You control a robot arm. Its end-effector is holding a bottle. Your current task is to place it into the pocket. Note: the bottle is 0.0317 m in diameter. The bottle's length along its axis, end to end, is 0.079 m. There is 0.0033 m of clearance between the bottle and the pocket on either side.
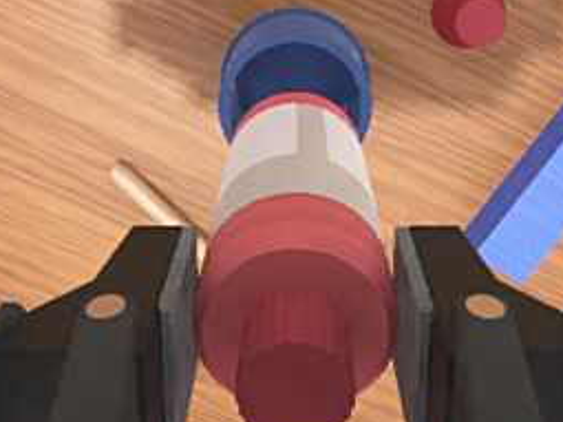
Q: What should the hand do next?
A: It's lined up and straight, so guide it straight in.
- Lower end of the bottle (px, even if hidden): (295,150)
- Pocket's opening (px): (295,107)
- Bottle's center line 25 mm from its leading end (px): (295,198)
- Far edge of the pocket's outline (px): (294,169)
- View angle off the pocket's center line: 20°
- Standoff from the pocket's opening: 0.026 m
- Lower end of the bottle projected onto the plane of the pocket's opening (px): (295,114)
